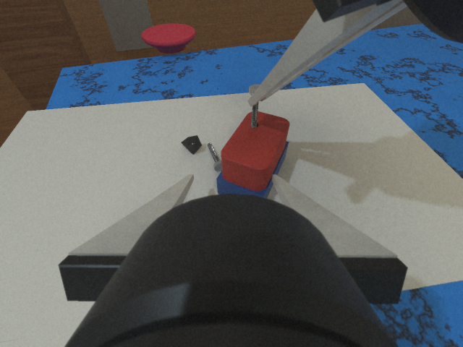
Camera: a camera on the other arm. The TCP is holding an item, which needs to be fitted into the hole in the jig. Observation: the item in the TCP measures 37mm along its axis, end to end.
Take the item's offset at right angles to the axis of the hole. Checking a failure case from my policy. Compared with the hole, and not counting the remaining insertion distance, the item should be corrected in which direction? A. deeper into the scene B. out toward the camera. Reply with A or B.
A

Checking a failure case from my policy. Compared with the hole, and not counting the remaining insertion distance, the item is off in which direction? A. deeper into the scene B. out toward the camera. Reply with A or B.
B

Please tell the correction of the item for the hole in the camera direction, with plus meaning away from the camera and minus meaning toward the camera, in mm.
+2.3 mm
